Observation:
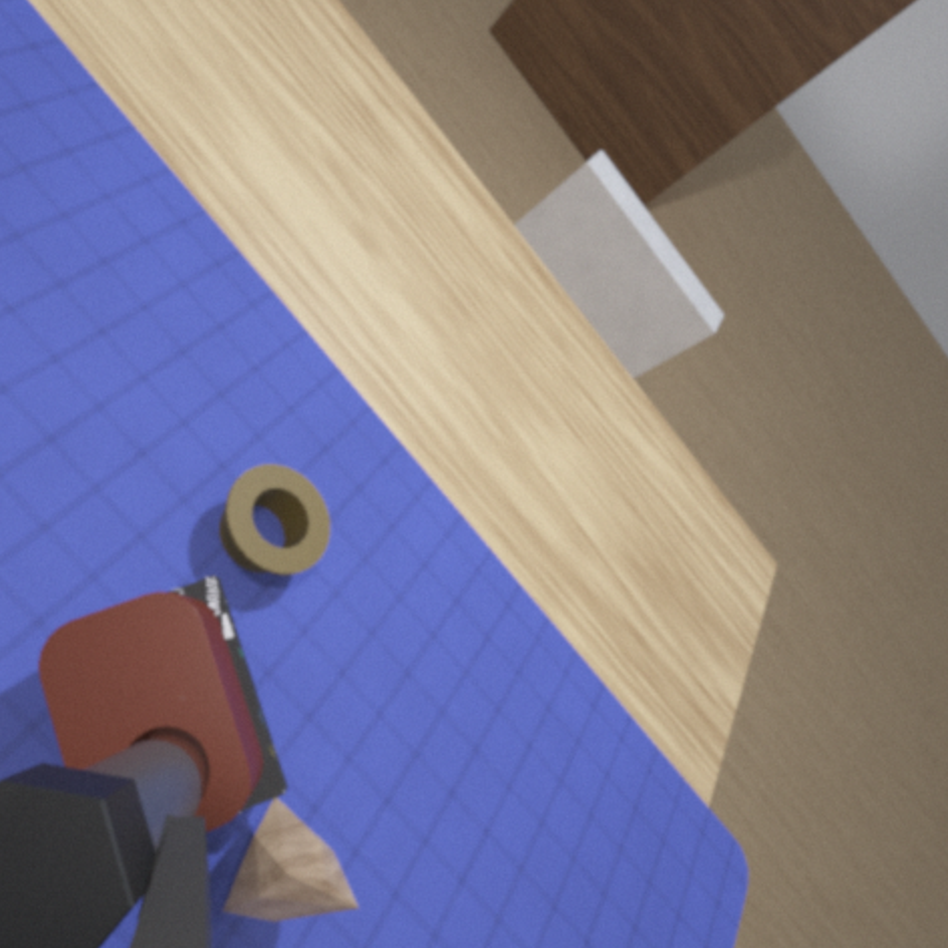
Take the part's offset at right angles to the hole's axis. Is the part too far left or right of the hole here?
right
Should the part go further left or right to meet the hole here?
left
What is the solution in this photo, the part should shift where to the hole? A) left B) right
A
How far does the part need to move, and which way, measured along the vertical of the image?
1.2 mm toward the top
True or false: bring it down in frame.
False
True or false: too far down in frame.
True
